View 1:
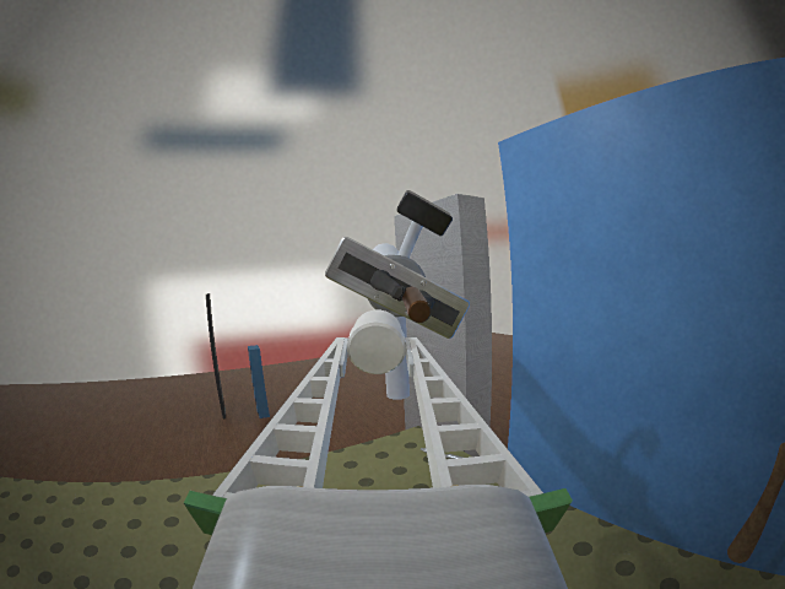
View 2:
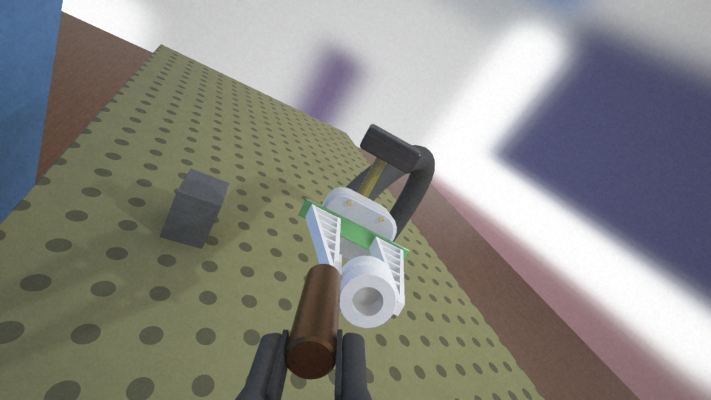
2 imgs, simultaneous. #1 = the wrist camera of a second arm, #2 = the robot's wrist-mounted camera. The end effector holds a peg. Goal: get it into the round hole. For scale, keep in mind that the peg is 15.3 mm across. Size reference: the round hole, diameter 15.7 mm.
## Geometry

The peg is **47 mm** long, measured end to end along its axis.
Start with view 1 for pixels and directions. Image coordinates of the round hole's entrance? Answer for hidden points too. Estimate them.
x=377, y=331

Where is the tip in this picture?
x=420, y=312

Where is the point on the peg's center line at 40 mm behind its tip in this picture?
x=412, y=297

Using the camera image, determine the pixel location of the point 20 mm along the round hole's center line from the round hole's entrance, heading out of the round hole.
x=378, y=319

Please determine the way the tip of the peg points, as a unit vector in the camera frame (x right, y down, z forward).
[0.04, 0.21, -0.98]

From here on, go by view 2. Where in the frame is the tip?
x=323, y=278

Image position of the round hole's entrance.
x=367, y=301

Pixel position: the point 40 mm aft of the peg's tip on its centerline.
x=312, y=343

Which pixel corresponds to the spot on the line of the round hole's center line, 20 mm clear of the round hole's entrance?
x=370, y=324

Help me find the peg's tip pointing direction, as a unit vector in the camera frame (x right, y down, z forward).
[0.00, -0.25, 0.97]

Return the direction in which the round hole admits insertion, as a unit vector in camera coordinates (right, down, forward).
[-0.01, -0.15, 0.99]

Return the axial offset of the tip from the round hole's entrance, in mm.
15.2 mm

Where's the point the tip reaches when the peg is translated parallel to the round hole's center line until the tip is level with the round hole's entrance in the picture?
x=326, y=265

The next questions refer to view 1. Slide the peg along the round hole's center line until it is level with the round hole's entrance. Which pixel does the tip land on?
x=422, y=321

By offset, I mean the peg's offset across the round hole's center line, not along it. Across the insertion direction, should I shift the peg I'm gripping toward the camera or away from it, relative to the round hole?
I should shift it away from the camera.

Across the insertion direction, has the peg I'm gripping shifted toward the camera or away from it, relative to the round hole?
It has shifted toward the camera.

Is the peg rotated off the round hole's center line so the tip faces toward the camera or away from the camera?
toward

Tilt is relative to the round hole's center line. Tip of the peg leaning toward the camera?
Yes

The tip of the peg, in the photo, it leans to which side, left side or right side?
right
